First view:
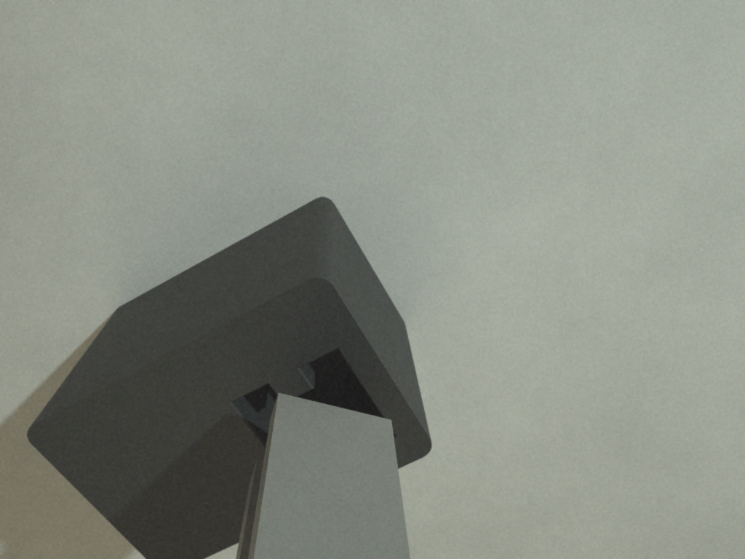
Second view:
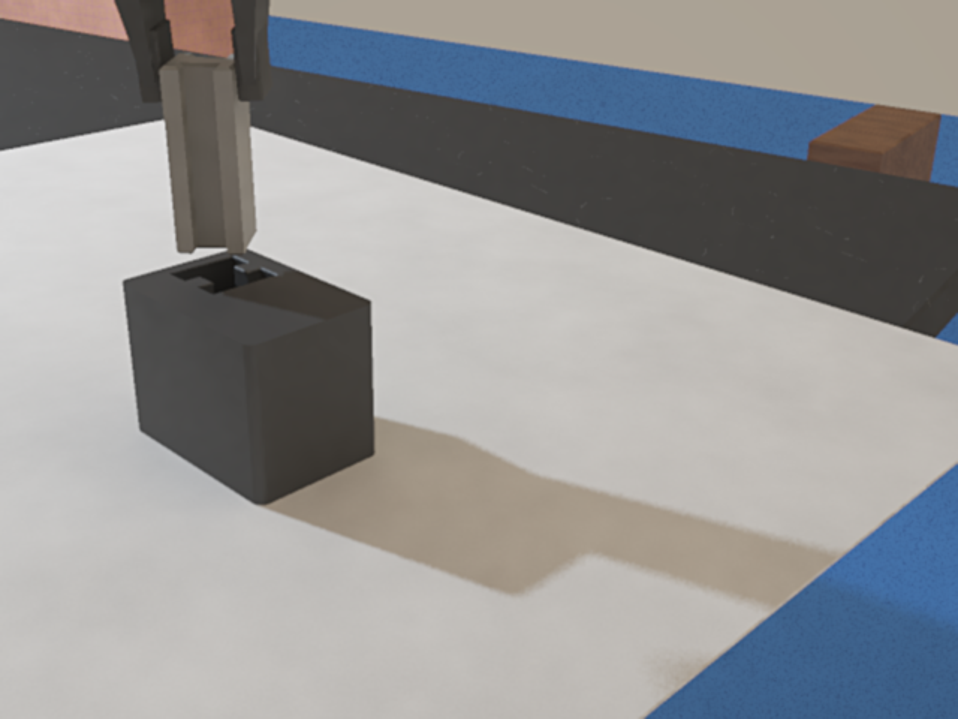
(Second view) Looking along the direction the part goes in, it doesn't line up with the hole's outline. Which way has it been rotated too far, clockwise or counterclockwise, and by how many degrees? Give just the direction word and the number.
counterclockwise 43

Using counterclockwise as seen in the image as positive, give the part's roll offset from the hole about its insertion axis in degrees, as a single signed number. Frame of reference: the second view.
43

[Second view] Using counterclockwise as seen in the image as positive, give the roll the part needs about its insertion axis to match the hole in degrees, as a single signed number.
-43

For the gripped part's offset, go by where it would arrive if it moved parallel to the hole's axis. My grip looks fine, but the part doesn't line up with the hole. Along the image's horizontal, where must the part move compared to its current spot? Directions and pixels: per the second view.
To the right of it.

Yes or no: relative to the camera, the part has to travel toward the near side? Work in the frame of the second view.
Yes

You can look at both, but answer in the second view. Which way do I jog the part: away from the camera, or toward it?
toward
